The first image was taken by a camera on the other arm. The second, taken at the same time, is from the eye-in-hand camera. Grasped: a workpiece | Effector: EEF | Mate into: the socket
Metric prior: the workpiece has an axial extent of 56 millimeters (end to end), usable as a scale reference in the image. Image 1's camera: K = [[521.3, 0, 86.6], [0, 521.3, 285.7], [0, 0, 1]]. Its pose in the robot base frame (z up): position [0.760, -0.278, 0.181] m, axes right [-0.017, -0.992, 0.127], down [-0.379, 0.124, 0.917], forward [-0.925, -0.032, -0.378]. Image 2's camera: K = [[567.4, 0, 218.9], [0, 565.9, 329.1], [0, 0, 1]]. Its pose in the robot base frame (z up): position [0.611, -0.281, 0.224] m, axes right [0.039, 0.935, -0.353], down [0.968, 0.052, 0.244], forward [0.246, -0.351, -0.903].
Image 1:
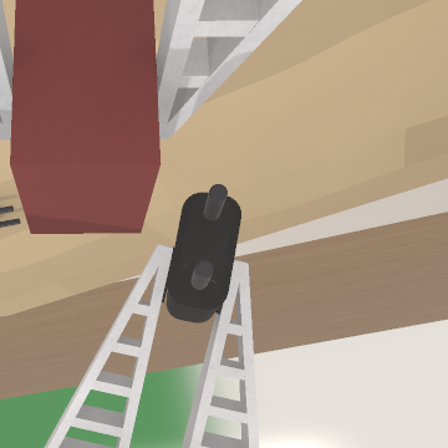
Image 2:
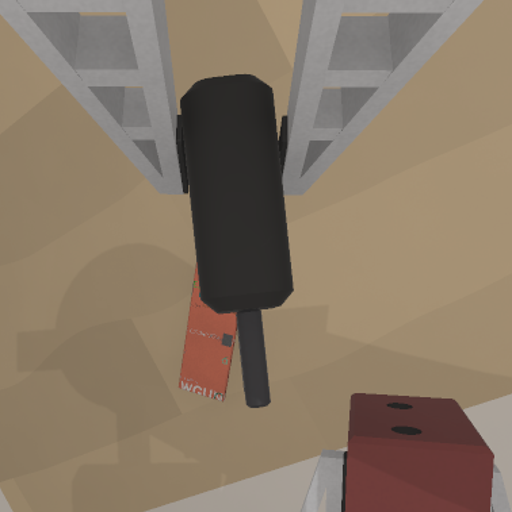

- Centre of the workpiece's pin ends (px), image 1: (211, 229)
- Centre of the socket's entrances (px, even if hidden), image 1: (92, 167)
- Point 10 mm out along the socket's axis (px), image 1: (91, 185)
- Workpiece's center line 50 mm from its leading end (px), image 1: (196, 272)
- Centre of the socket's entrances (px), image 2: (402, 417)
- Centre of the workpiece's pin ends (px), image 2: (256, 398)
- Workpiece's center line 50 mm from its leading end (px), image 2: (229, 139)
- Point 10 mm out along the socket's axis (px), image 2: (405, 369)
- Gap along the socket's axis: 5.2 mm
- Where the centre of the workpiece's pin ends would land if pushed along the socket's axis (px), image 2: (255, 424)
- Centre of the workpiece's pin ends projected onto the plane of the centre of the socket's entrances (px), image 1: (217, 221)
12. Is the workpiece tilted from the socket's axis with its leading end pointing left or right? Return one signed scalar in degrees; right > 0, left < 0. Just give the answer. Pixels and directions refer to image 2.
8
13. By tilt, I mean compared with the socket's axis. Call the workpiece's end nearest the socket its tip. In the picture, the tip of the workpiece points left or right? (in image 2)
right
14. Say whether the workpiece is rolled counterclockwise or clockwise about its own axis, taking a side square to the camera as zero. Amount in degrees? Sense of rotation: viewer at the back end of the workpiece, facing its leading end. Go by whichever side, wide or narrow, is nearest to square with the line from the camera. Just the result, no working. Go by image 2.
Counterclockwise, 2°
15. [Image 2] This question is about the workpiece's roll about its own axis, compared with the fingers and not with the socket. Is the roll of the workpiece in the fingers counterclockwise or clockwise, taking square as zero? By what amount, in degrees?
0°
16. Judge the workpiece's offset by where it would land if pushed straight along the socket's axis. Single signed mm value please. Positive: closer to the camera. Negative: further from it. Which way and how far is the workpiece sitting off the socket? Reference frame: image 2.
12.6
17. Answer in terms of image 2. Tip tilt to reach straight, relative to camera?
5° away from the camera.
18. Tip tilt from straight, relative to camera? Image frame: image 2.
5° toward the camera.
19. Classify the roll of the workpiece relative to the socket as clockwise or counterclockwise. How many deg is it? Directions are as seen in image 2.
Counterclockwise, 13°
